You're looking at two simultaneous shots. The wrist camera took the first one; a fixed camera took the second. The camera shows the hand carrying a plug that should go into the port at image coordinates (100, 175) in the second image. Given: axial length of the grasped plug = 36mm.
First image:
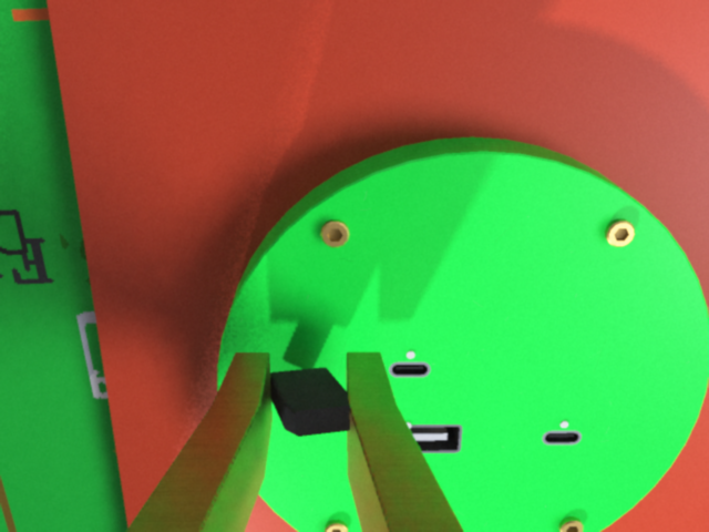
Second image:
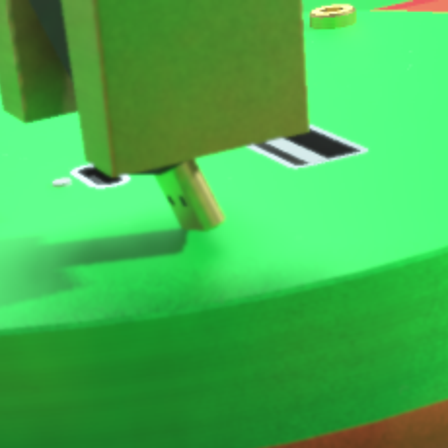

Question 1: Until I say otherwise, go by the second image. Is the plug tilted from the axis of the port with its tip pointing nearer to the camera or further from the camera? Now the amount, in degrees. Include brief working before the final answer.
If it were straight, the plug would be seen about 73° from end-on
It's seen about 80° from end-on
Its tail end leans 80 - 73 = 7° further from the camera, so its tip points nearer to the camera
Final answer: 7° nearer
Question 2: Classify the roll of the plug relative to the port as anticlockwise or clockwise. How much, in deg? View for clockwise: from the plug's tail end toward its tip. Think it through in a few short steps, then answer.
Across its tip, its midline runs from x=193, y=232 to x=215, y=218
Matched to the port, that would run from x=193, y=232 to x=215, y=218
So it's rolled about 0°
Final answer: 0°
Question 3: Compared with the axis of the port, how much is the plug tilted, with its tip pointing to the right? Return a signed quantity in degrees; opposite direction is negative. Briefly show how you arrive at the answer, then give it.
Tip at x=204, y=225
10 mm back along its center line: x=154, y=130
If it were straight, that would be at x=191, y=120
The difference has a component of 37.8 px to the left
At about 10.98 px/mm, that's 37.8 / 10.98 = 3.4 mm
Its tail end leans asin(3.4 / 10) = 20° that way, so its tip points to the right
Final answer: 20
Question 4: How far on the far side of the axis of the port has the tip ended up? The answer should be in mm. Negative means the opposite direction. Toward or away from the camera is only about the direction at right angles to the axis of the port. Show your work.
The second image: tip at x=204, y=225, port at x=100, y=175
The first image: tip at x=293, y=375, port at x=409, y=369
Let g be the gap along the axis, d the offset away from the second image's camera, and s the offset to the right in the second image
s ≈ 9.6 mm
In the second image it looks -5.9 mm out along the axis: 0.96 g + 0.26 d - 0.01 s = -5.9
In the first image it looks -27.8 mm across the axis (right is positive): 0.87 d - 0.5 s = -27.8
Solving: g = 1.1 mm, d = -26.4 mm
Final answer: -26.4
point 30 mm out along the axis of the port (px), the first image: x=423, y=447
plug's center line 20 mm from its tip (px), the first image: x=308, y=398
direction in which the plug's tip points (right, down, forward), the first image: [-0.24, -0.10, 0.97]
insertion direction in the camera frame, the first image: [-0.02, -0.39, 0.92]
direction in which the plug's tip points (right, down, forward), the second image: [0.47, 0.84, 0.25]
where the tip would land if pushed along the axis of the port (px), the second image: x=206, y=237
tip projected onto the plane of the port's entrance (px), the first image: x=294, y=372
